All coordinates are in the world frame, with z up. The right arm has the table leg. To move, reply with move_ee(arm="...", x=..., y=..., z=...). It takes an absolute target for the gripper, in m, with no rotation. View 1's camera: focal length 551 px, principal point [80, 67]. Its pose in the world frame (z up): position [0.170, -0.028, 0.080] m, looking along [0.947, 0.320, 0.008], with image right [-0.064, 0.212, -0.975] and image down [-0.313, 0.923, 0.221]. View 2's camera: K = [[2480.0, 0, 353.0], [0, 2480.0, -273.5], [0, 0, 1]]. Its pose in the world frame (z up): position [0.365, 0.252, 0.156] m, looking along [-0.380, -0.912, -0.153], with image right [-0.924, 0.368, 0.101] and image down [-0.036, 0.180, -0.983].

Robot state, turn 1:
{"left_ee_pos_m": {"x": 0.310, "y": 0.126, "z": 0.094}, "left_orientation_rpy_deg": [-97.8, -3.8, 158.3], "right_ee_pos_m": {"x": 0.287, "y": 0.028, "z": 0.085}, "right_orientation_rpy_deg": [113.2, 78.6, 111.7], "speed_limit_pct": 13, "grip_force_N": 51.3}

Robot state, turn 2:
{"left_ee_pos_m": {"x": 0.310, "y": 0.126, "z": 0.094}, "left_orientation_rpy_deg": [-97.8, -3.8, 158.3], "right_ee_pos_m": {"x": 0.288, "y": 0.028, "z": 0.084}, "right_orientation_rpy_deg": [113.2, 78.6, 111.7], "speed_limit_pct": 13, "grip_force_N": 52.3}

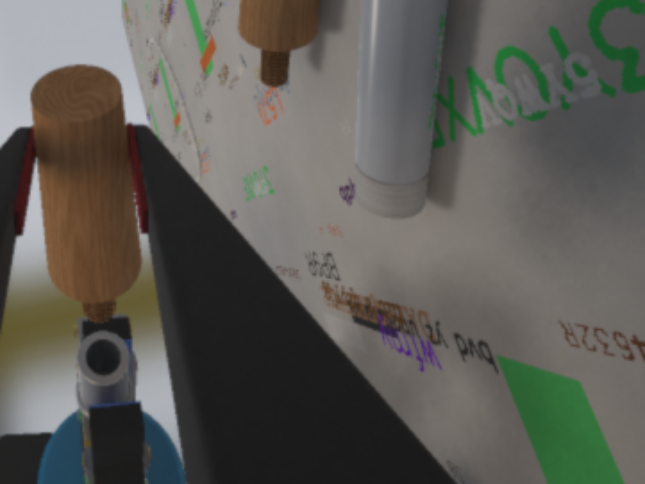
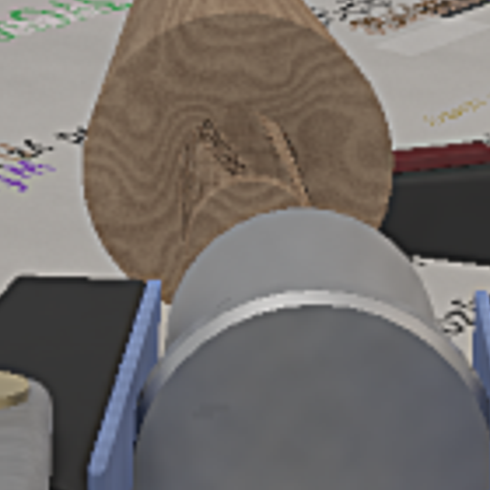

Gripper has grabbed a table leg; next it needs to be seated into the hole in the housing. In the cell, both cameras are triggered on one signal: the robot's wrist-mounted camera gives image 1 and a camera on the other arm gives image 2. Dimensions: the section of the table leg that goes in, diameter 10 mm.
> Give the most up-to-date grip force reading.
52.3 N
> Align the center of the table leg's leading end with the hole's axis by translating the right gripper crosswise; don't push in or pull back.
move_ee(arm="right", x=0.285, y=0.029, z=0.084)
